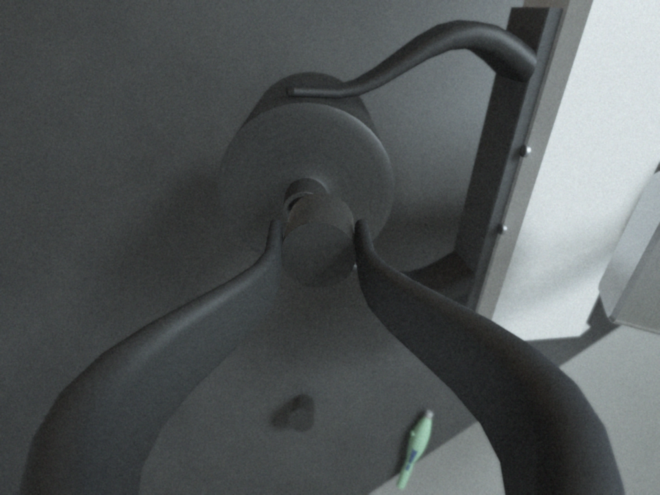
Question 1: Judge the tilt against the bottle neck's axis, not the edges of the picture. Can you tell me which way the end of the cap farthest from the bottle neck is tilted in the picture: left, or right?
Left
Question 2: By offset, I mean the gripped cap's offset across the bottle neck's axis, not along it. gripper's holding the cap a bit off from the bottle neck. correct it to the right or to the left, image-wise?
to the left
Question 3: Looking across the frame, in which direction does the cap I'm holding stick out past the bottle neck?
To the right.
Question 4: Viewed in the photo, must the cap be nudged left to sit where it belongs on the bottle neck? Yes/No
Yes
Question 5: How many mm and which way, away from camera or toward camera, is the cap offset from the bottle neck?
3 mm toward the camera.
